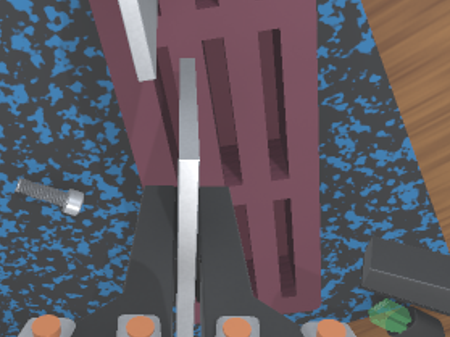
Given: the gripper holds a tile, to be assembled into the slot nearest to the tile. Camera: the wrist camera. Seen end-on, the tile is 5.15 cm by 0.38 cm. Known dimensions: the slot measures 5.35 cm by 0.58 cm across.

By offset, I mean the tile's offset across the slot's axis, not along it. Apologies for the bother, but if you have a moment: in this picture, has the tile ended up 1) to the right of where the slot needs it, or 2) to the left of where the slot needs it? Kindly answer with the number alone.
1
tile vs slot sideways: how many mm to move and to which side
3.0 mm, left
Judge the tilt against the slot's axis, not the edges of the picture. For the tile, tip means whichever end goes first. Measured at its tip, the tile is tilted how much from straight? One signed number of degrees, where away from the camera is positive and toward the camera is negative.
+10°
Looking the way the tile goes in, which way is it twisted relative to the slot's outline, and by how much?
Clockwise, 10°
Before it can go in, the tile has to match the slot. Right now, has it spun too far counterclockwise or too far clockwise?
clockwise
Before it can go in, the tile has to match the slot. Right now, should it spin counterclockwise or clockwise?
counterclockwise
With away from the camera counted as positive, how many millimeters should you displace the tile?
1.1 mm
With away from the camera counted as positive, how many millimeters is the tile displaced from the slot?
-1.1 mm
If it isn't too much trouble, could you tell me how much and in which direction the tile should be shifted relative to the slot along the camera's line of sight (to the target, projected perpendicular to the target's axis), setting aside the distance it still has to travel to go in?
1.1 mm away from the camera
